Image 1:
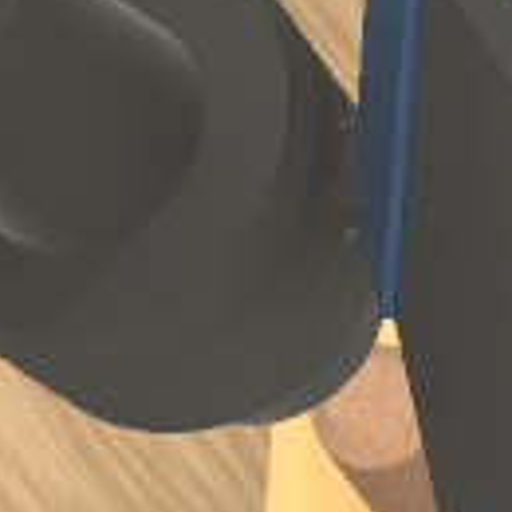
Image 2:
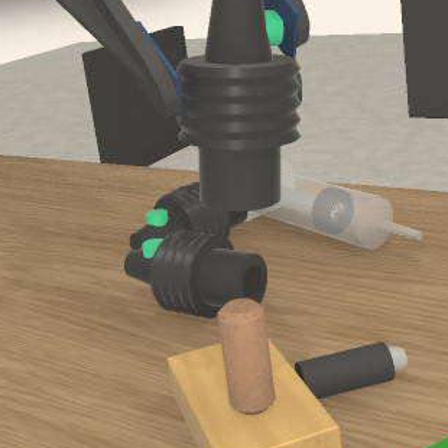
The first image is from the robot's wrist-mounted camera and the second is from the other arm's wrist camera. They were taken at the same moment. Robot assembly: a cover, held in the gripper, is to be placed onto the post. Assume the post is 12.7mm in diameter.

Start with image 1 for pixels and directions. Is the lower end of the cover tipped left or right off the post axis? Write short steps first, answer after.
Lower end at (264, 302)
30 mm back along its center line: (119, 165)
If it were straight, that would be at (168, 159)
The difference has a component of 50.3 px left
At about 14.23 px/mm, that's 50.3 / 14.23 = 3.5 mm
Its top leans asin(3.5 / 30) = 7° that way, so its lower end points right
So: right
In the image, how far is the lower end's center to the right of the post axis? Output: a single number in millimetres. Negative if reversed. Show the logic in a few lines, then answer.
Lower end at (264, 302), post at (370, 399)
Gap along the axis ≈ 29.5 mm
Pushed straight on, it lands at (330, 400)
Its miss has a component of 40.5 px left
Scale that way ≈ 10.35 px/mm
Offset = 40.5 / 10.35 = 3.9 mm
So: -3.9
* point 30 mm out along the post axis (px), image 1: (309, 299)
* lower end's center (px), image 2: (240, 199)
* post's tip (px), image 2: (239, 305)
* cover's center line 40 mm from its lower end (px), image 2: (238, 44)
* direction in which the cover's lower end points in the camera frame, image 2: [0.01, 0.98, 0.21]
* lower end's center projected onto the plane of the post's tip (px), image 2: (253, 302)
